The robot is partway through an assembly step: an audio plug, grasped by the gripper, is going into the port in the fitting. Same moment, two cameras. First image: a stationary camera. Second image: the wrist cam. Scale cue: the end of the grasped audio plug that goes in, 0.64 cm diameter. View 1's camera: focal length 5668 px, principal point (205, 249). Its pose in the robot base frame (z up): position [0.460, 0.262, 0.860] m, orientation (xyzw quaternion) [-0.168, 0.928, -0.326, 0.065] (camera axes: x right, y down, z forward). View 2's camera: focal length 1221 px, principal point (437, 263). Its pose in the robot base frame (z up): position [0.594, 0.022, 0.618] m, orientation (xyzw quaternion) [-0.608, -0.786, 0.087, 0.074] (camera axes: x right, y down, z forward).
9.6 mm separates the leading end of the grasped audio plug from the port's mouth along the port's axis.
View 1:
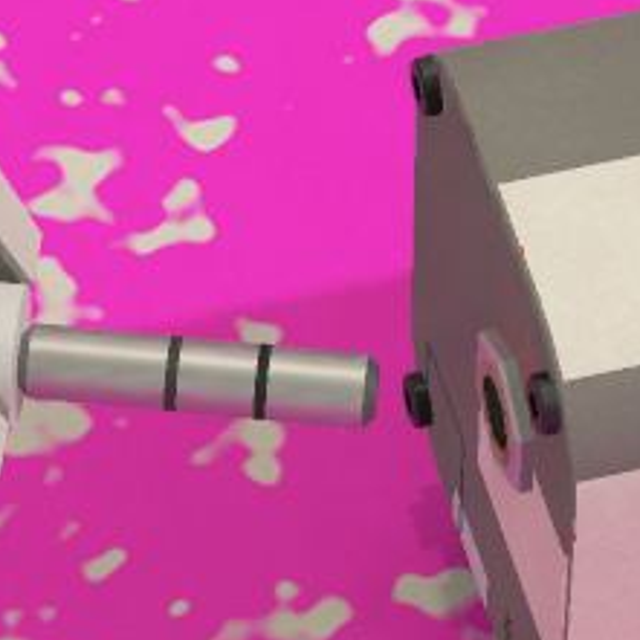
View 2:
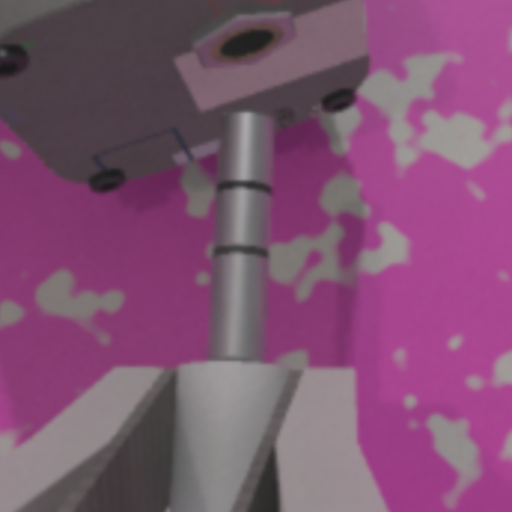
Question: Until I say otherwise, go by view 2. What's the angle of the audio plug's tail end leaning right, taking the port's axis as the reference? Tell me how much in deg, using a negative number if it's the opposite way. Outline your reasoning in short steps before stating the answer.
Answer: Tip at (247, 114)
30 mm back along its center line: (235, 370)
If it were straight, that would be at (334, 353)
The difference has a component of 98.7 px left
At about 9.17 px/mm, that's 98.7 / 9.17 = 10.8 mm
Its tail end leans asin(10.8 / 30) = 21° that way, so its tip points right
=> -21

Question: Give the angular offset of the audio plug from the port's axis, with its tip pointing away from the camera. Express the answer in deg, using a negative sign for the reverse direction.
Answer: 1

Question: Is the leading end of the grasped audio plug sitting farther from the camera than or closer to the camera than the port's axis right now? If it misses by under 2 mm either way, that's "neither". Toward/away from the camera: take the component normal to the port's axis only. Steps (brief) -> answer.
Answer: View 2: tip at (247, 114), port at (247, 43)
View 1: tip at (376, 392), port at (495, 412)
Let g be the gap along the axis, d the offset away from view 2's camera, and s the offset to the right in view 2
s ≈ -2.8 mm
In view 2 it looks 7.6 mm out along the axis: 0.91 g + 0.42 d = 7.6
In view 1 it looks -3.7 mm across the axis (down is positive): 0.58 d + 0.81 s = -3.7
Solving: g = 9.5 mm, d = -2.5 mm
=> Closer
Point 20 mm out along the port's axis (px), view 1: (264, 462)
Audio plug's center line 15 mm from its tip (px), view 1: (198, 375)
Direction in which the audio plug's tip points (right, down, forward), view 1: [0.99, 0.09, -0.07]
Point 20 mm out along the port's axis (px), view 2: (302, 193)
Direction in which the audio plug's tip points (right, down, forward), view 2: [0.01, -0.97, 0.24]
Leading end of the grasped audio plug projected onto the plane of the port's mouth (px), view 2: (221, 42)
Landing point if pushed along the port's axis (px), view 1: (487, 369)
